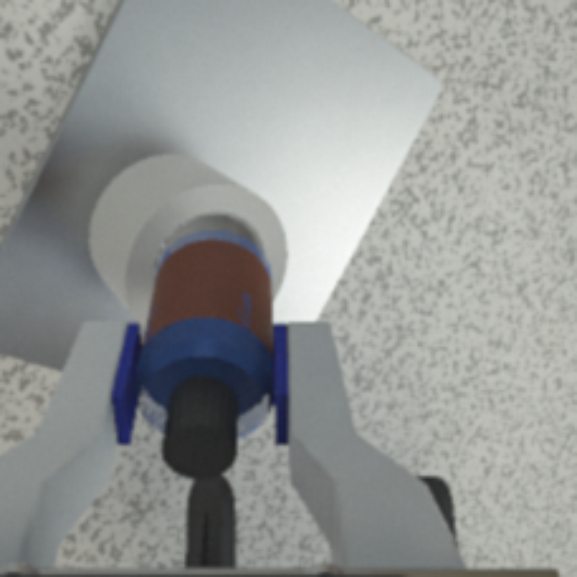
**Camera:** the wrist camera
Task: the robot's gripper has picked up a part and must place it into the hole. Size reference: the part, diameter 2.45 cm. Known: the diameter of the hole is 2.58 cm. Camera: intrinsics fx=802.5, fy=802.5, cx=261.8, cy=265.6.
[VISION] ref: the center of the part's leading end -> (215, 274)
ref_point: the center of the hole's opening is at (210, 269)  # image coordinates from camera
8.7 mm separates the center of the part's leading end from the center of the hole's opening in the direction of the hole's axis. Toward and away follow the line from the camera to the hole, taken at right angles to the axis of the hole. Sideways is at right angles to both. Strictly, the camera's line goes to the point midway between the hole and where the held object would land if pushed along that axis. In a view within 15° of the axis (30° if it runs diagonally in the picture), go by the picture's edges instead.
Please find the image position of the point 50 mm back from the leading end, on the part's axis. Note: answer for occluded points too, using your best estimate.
(200, 441)
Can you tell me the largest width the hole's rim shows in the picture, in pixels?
113 px
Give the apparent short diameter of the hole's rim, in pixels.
95 px
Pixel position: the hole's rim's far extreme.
(245, 300)
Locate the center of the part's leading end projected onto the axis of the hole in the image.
(226, 283)
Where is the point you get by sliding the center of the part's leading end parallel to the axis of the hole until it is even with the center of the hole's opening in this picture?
(199, 260)
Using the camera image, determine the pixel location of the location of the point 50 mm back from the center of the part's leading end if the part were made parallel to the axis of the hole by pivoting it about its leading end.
(339, 382)
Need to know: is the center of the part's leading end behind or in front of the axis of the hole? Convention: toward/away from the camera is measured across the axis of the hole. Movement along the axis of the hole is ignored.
In front
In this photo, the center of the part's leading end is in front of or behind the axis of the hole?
In front
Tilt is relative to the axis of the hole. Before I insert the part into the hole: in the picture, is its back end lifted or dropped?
Dropped
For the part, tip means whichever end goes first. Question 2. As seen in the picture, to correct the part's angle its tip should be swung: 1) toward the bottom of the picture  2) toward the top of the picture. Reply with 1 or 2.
1
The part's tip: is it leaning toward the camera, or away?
away
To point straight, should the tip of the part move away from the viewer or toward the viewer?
toward
